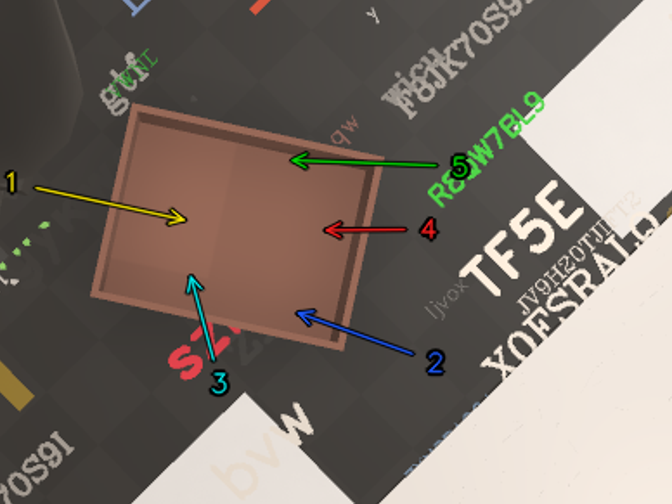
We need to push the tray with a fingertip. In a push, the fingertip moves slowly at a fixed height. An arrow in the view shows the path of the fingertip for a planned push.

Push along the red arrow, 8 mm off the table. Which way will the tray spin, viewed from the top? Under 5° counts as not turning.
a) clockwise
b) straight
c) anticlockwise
b
